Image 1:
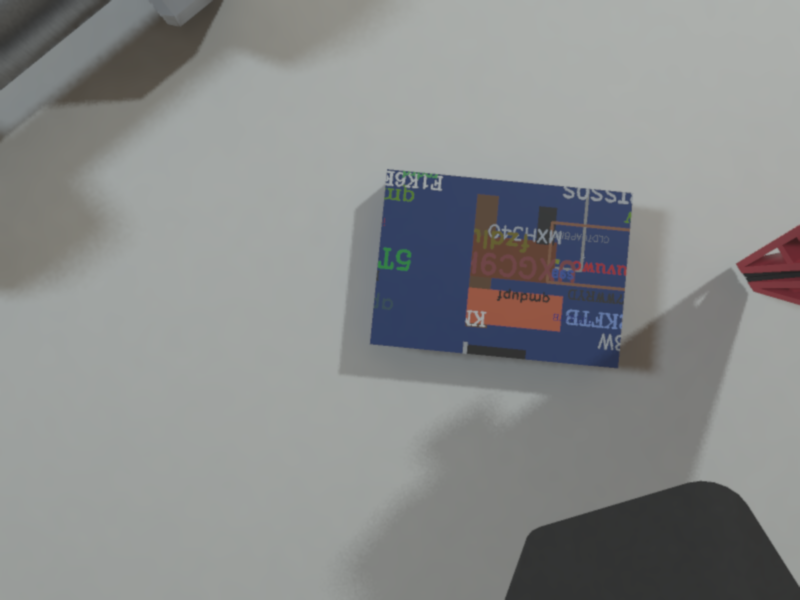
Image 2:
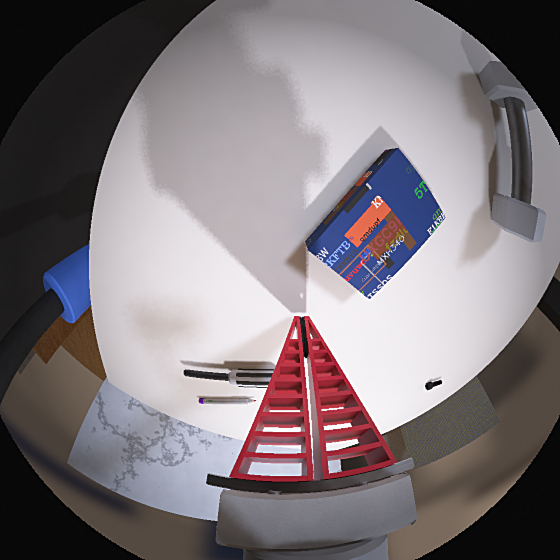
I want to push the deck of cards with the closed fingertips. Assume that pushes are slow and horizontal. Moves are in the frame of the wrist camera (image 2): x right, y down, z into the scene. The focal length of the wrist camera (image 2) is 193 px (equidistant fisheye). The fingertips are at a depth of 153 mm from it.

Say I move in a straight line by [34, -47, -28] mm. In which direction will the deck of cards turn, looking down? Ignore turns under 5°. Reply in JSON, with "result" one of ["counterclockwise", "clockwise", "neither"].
{"result": "neither"}
